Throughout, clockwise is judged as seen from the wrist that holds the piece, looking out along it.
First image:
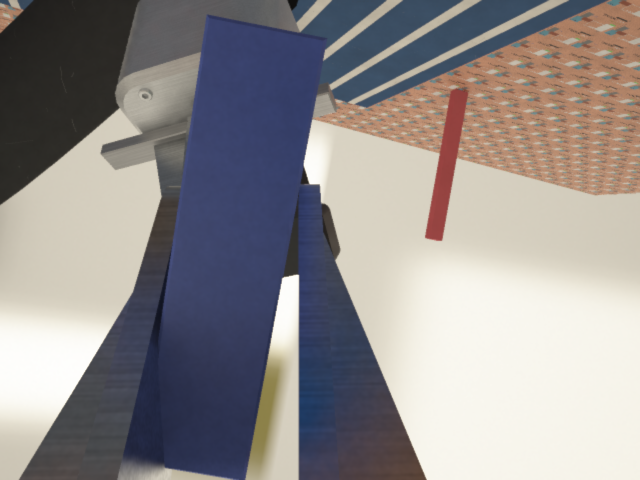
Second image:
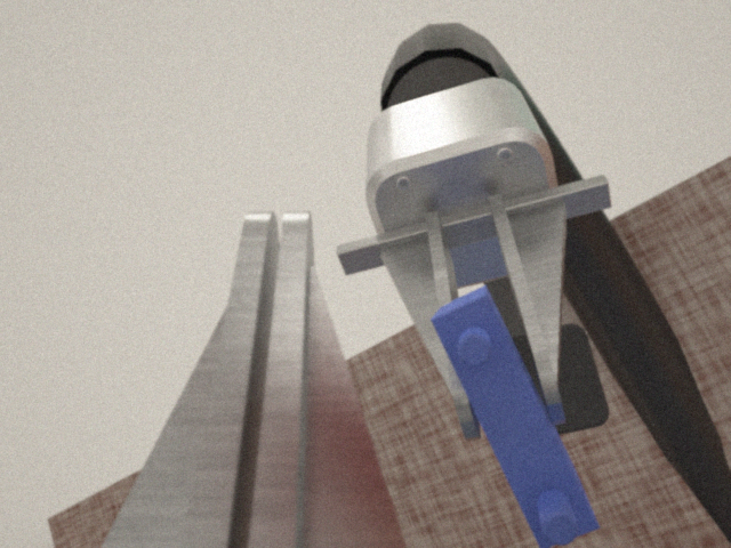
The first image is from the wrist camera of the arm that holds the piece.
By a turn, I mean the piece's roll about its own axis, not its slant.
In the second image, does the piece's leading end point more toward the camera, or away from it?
Toward
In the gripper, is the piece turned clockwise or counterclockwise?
Clockwise
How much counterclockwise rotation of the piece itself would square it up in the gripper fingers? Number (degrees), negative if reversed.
11
